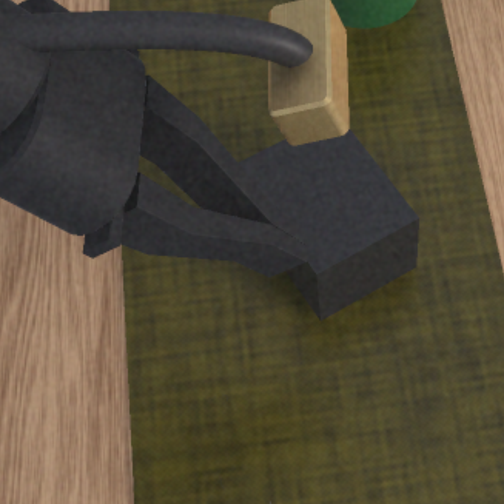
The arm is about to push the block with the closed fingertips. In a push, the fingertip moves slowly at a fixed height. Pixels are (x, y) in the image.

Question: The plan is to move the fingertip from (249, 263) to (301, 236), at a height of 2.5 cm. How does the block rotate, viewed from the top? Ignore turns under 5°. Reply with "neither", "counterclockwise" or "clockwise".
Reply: neither
